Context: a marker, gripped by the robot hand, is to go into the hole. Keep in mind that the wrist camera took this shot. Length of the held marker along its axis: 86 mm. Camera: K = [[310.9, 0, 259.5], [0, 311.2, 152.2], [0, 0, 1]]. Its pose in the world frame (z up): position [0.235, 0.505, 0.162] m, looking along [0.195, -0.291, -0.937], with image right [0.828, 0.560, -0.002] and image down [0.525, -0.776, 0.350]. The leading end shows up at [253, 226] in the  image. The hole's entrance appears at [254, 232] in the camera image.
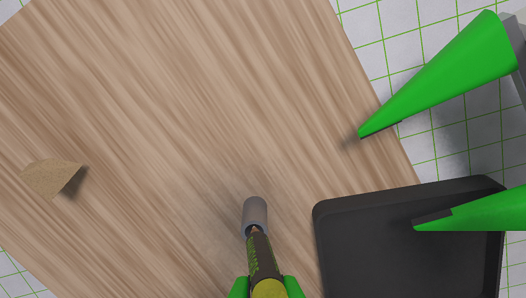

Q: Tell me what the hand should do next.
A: Swing the marker's tail end 4° left and 18° farther from the camera, pivoting on its leading end. Shift the marker 13.1 mm farther from the camera. Then slide it straight in.

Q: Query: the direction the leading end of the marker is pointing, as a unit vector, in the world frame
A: [0.09, -0.30, -0.95]

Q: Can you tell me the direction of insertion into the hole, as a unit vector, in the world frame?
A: [0.00, 0.00, -1.00]

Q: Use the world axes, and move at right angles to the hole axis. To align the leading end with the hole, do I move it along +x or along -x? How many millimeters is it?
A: 7.2 mm +x

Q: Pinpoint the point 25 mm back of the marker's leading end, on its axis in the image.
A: [257, 241]

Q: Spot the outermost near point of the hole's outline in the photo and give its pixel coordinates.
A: [254, 224]

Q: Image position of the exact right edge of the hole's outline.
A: [263, 232]

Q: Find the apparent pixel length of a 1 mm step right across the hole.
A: 1.6

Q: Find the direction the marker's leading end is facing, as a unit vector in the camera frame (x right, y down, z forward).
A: [-0.08, -0.05, 0.99]

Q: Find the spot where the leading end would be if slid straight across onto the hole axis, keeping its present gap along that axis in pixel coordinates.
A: [253, 245]

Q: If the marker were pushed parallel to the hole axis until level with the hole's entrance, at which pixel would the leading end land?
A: [254, 214]
